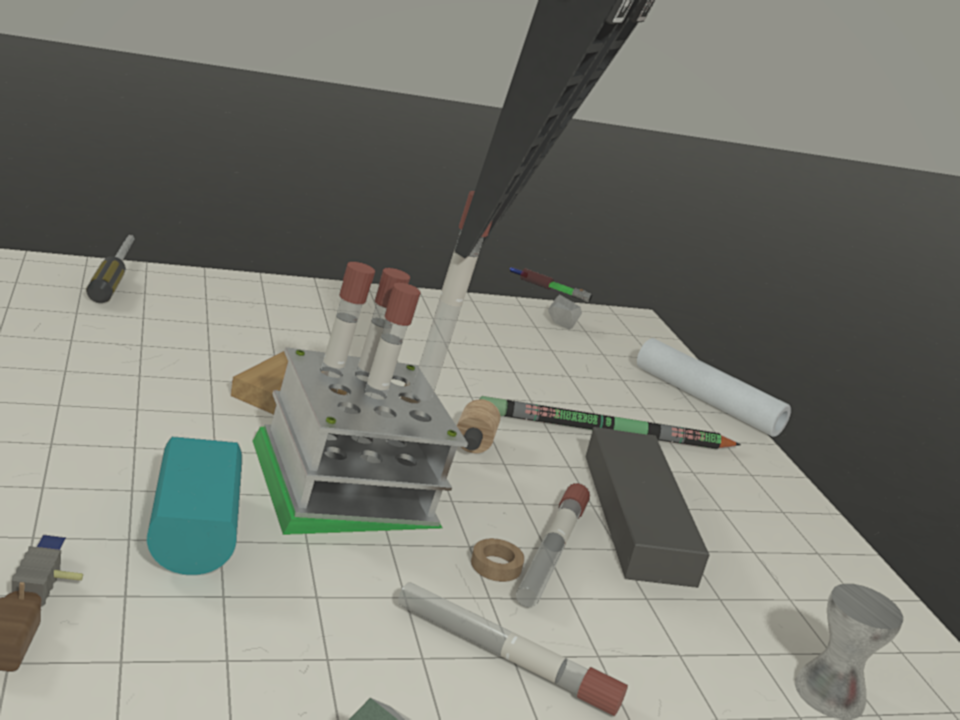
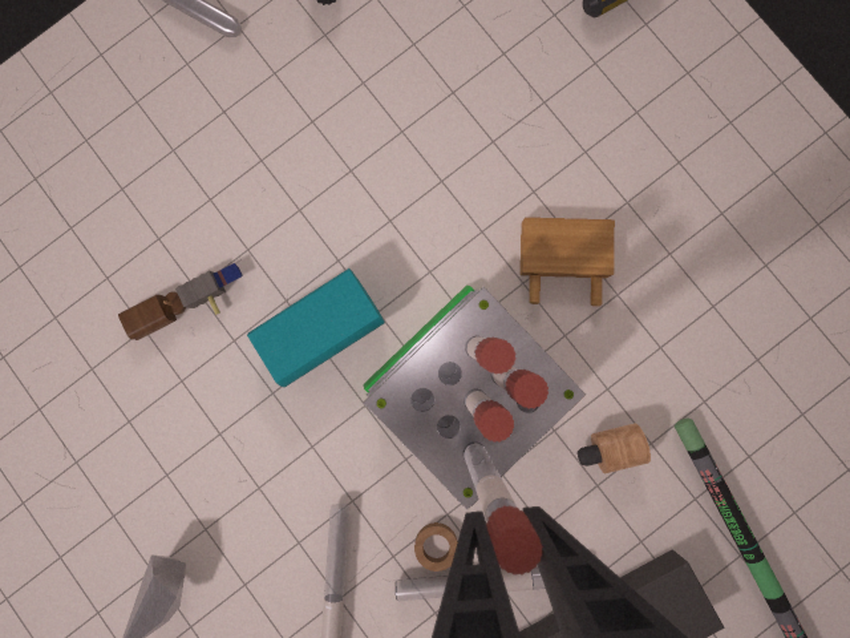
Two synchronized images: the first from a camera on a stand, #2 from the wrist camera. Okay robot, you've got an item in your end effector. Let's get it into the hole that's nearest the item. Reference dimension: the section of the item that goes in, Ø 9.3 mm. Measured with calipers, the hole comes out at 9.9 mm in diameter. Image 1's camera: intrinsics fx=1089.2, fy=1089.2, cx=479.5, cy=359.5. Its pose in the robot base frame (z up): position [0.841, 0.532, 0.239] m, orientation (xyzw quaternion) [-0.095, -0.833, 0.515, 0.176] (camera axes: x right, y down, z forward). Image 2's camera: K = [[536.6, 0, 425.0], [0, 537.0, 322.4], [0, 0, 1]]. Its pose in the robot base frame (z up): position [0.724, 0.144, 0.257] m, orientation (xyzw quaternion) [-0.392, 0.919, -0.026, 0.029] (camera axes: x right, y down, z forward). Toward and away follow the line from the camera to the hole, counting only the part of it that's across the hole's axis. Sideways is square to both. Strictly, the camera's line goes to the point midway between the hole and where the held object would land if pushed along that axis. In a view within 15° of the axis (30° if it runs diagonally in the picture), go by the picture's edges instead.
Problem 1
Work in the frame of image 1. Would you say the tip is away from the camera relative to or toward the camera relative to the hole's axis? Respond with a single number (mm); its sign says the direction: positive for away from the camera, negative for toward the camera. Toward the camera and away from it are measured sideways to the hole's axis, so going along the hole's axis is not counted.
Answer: -0.2
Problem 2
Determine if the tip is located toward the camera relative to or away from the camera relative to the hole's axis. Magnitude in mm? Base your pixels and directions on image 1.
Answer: 0.2 mm toward
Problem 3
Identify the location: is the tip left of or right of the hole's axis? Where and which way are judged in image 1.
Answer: left
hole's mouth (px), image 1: (420, 416)
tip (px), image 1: (421, 395)
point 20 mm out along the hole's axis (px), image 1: (434, 373)
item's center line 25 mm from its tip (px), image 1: (438, 342)
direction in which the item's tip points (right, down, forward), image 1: [-0.29, 0.88, 0.38]
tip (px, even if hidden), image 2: (475, 454)
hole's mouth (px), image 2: (474, 453)
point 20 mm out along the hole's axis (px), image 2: (481, 467)
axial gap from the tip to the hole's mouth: 9.0 mm
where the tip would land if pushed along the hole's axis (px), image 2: (472, 448)
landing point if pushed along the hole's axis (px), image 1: (415, 414)
